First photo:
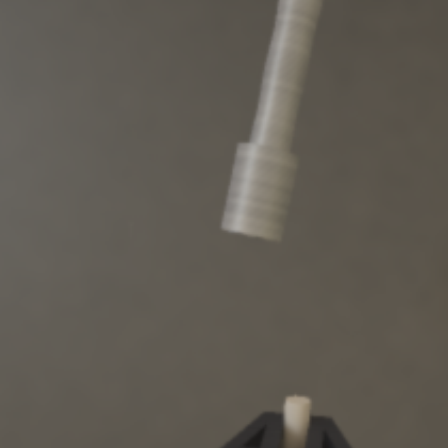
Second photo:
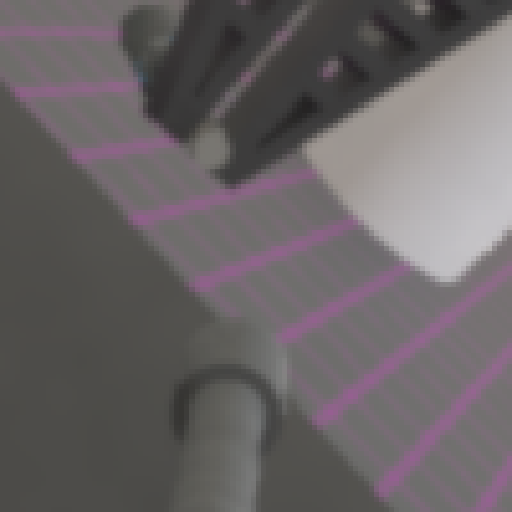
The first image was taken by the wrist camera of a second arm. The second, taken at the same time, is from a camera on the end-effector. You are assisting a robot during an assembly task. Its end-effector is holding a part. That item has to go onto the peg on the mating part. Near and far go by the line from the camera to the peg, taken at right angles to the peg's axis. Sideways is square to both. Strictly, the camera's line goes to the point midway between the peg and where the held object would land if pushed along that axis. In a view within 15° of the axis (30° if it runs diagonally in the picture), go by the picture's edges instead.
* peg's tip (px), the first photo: (298, 400)
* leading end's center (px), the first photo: (250, 236)
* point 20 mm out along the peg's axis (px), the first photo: (304, 301)
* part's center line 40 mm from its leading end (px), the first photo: (292, 39)
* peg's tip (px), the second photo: (211, 151)
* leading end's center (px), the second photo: (234, 366)
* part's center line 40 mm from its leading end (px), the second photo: (214, 490)
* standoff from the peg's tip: 0.0305 m
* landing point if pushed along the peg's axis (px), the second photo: (205, 292)
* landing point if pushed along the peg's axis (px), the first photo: (244, 374)

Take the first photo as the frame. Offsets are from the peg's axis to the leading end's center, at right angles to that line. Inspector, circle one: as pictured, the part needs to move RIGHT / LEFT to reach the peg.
Right

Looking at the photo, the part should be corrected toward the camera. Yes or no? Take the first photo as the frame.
Yes

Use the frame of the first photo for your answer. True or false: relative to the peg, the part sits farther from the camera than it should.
True

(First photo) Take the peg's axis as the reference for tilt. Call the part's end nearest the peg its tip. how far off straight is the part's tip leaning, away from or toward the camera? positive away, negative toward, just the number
-5°

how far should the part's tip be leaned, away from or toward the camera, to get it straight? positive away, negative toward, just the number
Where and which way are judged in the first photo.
+5°
